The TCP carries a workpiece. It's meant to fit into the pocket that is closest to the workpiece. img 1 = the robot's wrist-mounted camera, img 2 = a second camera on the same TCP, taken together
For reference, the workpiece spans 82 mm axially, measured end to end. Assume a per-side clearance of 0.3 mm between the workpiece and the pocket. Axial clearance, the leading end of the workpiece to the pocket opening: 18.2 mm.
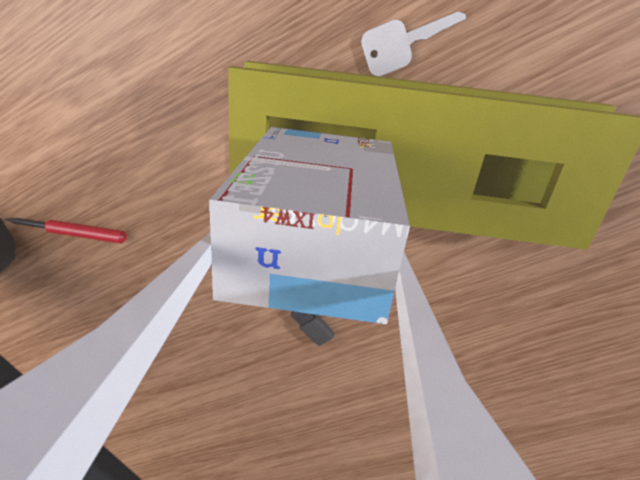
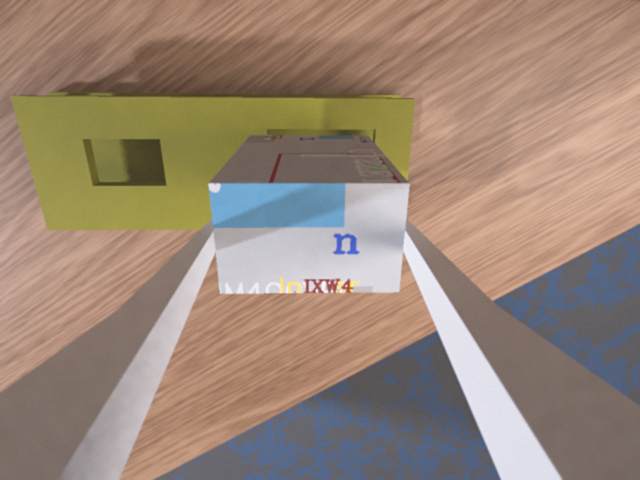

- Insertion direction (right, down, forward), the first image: [0.09, -0.48, 0.87]
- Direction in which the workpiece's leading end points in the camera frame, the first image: [0.09, -0.48, 0.87]
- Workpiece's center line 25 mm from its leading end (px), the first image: (321, 191)
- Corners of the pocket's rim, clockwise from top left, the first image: (266, 115), (377, 129), (366, 195), (263, 181)
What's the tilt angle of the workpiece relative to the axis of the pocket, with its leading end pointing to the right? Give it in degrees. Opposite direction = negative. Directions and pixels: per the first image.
0
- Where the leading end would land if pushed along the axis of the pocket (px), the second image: (309, 163)
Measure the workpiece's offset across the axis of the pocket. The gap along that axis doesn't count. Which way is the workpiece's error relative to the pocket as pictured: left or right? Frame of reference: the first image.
Right
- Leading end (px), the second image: (309, 171)
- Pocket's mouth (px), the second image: (321, 163)
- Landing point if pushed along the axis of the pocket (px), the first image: (329, 158)
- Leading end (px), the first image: (326, 170)
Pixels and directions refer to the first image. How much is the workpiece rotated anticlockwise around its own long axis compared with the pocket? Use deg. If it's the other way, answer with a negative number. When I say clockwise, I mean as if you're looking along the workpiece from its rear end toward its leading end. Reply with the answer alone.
0
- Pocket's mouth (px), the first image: (317, 156)
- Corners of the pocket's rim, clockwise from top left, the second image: (266, 129), (375, 129), (371, 195), (269, 195)
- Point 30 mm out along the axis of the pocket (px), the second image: (323, 178)
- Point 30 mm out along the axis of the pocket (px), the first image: (311, 177)
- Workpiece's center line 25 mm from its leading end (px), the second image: (309, 186)
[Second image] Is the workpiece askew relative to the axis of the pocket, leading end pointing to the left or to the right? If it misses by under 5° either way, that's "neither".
neither
